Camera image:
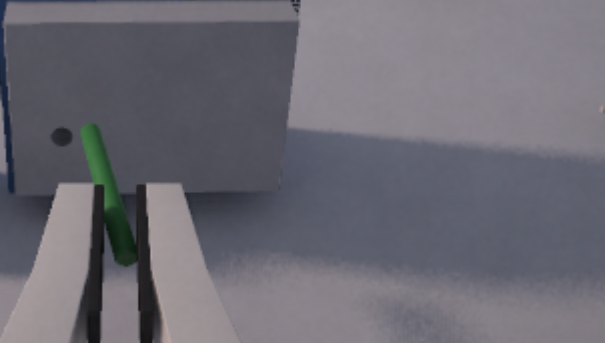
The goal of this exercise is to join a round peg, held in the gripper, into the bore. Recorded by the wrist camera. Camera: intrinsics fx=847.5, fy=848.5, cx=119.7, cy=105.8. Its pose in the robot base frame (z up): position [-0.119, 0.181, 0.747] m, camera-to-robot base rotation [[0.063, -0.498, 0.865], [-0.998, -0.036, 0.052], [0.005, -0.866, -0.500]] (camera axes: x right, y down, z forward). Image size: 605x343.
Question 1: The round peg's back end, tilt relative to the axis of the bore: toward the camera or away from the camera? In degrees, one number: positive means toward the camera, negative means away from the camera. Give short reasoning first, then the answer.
If it were straight, the round peg would be seen about 32° from end-on
It's seen about 32° from end-on
Its back end leans 32 - 32 = 0°
Answer: 0
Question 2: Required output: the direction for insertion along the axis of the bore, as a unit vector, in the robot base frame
[0.99, 0.10, 0.00]
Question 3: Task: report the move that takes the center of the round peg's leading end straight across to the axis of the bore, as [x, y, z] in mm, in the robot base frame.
[-0.7, 6.6, -9.3]
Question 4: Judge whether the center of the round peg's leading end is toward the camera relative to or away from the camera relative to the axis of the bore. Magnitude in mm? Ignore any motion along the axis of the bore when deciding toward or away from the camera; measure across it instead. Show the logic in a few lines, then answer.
Tip at (89, 131), bore at (62, 137)
Gap along the axis ≈ 12.6 mm
Pushed straight in, it lands at (89, 102)
Its miss has a component of 34.9 px toward the camera
Scale that way ≈ 3.66 px/mm
Offset = 34.9 / 3.66 = 9.5 mm
Answer: 9.5 mm toward
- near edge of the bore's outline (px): (62, 127)
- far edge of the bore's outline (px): (62, 146)
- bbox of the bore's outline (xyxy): [51, 127, 73, 146]
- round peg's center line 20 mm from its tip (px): (104, 182)
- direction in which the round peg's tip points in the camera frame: [-0.18, -0.48, 0.86]
